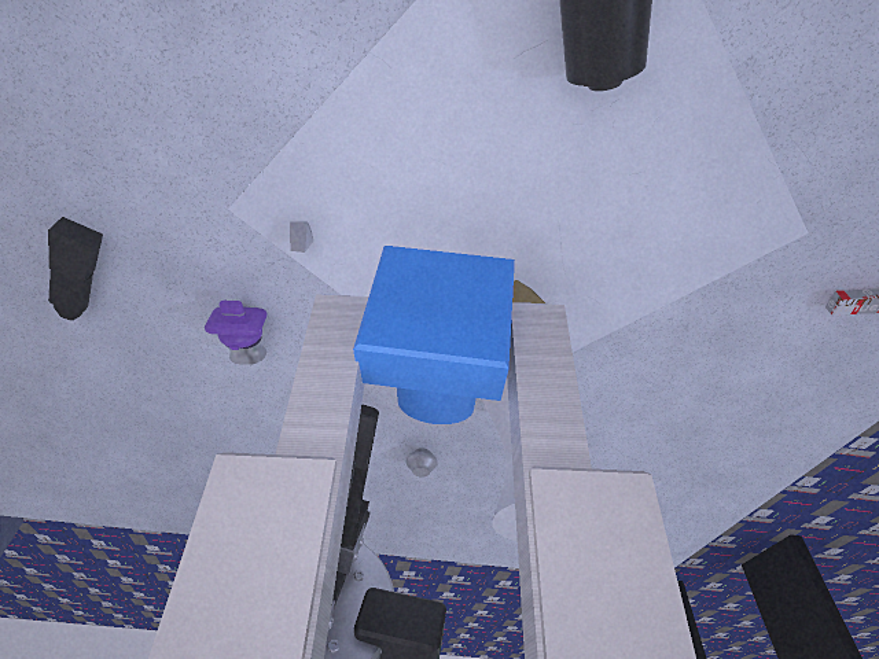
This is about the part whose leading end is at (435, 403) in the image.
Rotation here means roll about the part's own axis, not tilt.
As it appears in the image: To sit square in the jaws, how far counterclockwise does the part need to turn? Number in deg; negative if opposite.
6
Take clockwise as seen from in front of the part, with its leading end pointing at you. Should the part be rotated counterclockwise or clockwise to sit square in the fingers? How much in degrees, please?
clockwise, 6 degrees
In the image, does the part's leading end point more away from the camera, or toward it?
away
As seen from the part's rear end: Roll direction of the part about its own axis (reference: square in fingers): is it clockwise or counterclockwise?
clockwise
